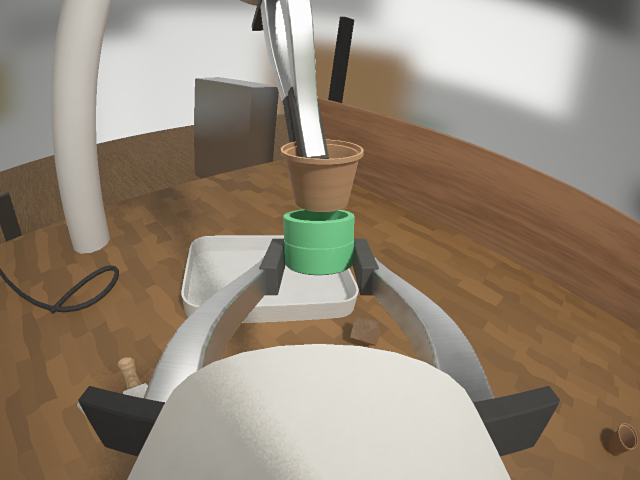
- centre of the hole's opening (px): [318, 214]
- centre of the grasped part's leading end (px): [321, 200]
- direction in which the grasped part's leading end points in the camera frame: [-0.01, 0.87, 0.49]
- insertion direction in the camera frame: [0.01, 0.97, 0.25]
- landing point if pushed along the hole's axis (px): [321, 213]
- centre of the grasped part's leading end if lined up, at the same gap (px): [318, 201]
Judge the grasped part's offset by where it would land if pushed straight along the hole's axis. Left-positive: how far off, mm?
-1.3 mm
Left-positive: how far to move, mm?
1.3 mm
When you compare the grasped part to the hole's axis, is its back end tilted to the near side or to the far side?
near side
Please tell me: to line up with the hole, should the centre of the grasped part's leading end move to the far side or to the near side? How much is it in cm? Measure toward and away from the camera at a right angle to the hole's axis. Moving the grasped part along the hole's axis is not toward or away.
Unclear from this view: somewhere between 0.50 cm to the near side and 0.50 cm to the far side. A closer look or another angle would help.
